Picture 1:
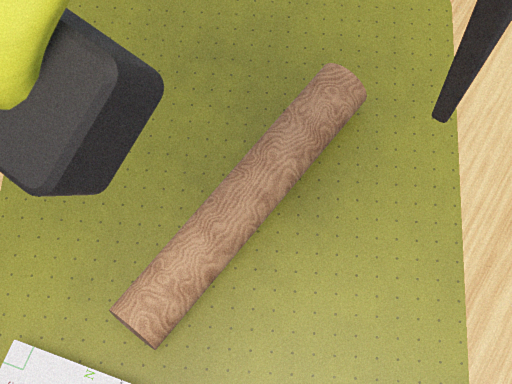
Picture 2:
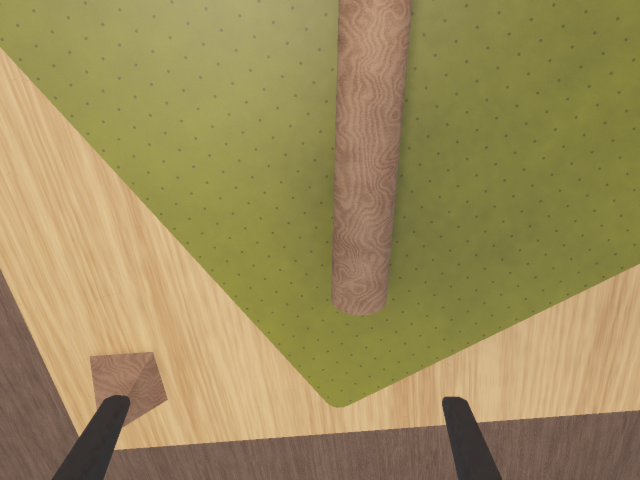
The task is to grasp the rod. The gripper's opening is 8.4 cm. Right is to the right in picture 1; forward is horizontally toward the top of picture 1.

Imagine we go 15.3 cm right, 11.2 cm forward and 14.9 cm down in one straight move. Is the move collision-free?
Yes.
